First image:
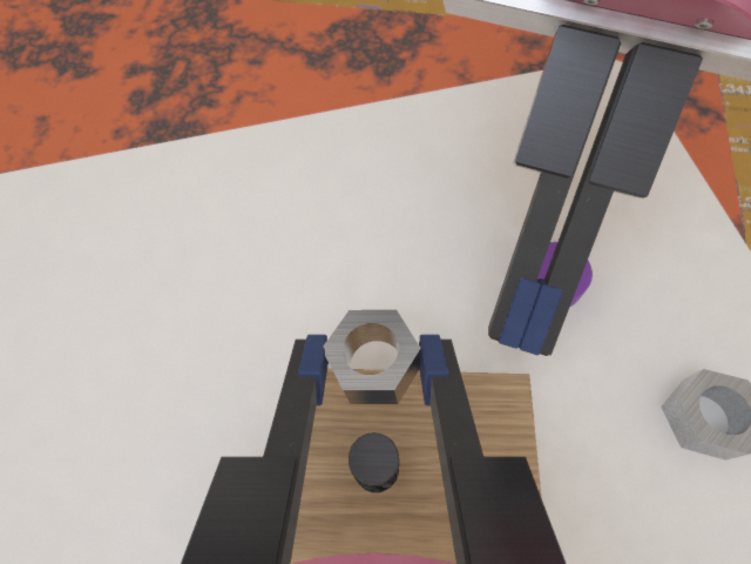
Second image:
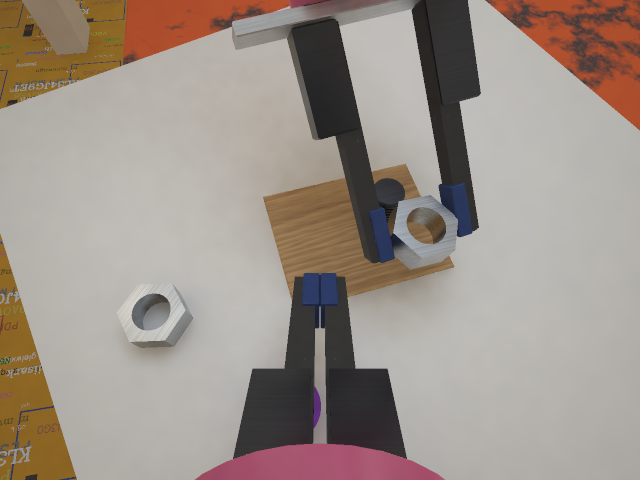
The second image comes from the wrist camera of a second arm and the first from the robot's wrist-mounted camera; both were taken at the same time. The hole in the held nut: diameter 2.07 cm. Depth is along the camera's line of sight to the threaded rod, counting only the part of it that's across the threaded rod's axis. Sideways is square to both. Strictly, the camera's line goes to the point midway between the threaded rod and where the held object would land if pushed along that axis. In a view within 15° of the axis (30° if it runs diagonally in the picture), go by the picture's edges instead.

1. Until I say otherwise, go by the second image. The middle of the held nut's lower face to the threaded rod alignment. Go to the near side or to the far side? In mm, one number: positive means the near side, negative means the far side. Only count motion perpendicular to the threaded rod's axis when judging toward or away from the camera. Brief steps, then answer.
Lower end at (414, 238), threaded rod at (389, 191)
Gap along the axis ≈ 4.7 mm
Pushed straight on, it lands at (412, 242)
Its miss has a component of 38.4 px to the near side
Scale that way ≈ 1.5 px/mm
Offset = 38.4 / 1.5 = 25.6 mm
Answer: -25.6
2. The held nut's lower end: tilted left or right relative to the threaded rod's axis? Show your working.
Lower end at (414, 238)
10 mm back along its center line: (421, 231)
If it were straight, that would be at (419, 230)
The difference has a component of 2.0 px right
At about 1.97 px/mm, that's 2.0 / 1.97 = 1.0 mm
Its back end leans asin(1.0 / 10) = 6° that way, so its lower end points left
Answer: Left
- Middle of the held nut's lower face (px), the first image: (375, 365)
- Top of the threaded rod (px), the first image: (373, 458)
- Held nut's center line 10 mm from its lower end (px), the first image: (372, 355)
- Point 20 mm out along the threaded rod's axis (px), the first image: (371, 449)
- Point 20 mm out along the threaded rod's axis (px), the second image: (396, 171)
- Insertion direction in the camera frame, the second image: [-0.04, 0.43, 0.90]
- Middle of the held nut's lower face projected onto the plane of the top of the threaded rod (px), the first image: (376, 368)
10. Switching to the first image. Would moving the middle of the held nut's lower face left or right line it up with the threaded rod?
Left
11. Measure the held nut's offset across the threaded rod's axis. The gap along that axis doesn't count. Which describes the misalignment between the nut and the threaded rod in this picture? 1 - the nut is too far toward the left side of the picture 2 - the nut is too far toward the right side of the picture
2
